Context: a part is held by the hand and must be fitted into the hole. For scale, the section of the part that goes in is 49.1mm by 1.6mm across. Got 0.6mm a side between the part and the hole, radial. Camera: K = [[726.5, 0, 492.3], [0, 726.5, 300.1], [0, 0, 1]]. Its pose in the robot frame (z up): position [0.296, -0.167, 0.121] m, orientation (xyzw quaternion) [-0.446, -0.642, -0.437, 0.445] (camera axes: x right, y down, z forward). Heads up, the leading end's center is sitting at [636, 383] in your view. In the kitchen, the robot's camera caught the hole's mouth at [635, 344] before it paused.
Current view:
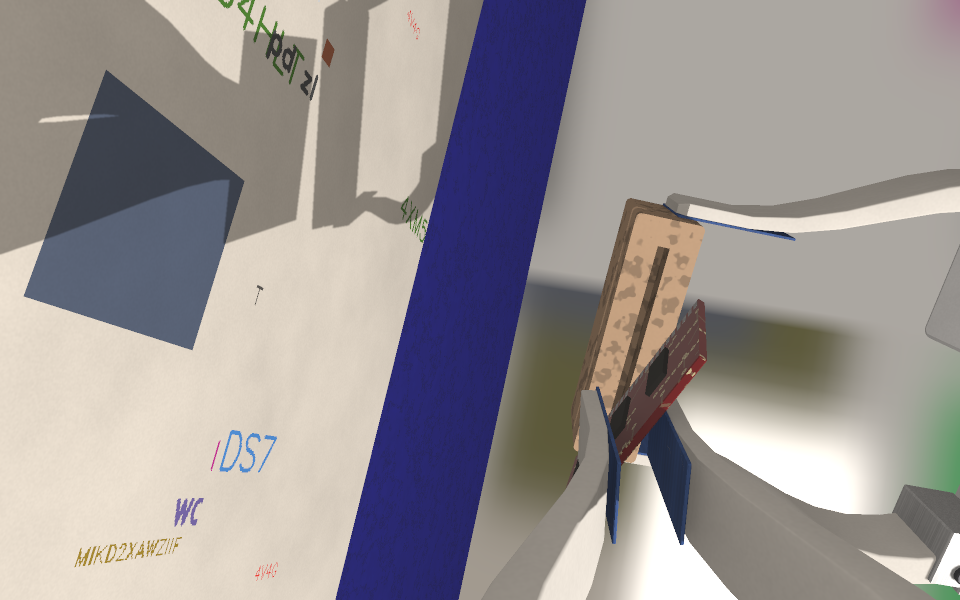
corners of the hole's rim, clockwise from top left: [657, 246], [669, 248], [615, 435], [604, 432]
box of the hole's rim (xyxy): [604, 246, 669, 435]
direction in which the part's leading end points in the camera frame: [0.26, -0.28, 0.93]
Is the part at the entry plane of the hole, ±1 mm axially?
no
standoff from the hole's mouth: 14 mm
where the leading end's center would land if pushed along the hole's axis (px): [629, 361]
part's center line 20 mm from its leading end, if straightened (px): [648, 423]
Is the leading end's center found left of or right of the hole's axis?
left
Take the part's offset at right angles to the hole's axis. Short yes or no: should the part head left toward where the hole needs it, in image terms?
No
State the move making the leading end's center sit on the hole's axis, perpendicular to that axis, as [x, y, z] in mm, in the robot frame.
[-4.0, -2.0, 0.8]
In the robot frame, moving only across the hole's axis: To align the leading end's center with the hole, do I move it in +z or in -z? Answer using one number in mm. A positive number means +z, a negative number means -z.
1
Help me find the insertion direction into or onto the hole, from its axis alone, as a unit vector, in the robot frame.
[-0.47, 0.86, -0.19]
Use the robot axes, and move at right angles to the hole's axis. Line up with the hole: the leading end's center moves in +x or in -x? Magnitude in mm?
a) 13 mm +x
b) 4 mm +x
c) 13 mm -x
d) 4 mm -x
d
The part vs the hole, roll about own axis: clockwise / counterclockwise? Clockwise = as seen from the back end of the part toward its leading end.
clockwise
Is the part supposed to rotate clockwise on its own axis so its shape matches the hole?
no
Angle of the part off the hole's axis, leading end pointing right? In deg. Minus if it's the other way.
10
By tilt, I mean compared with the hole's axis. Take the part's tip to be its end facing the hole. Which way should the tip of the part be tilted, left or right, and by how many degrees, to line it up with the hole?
Left, 10 degrees
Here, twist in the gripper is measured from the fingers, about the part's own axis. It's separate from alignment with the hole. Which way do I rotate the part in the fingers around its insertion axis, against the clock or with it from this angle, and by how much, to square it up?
Against the clock, 31°
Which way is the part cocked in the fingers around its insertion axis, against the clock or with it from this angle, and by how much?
With the clock, 31°
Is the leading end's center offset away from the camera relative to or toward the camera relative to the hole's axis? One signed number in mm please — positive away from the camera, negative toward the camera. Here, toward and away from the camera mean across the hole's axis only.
4
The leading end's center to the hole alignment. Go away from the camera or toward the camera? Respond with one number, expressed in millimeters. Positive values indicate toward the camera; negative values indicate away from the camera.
4
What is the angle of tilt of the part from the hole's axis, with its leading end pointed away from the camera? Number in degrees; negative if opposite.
4
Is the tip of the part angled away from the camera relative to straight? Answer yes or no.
yes
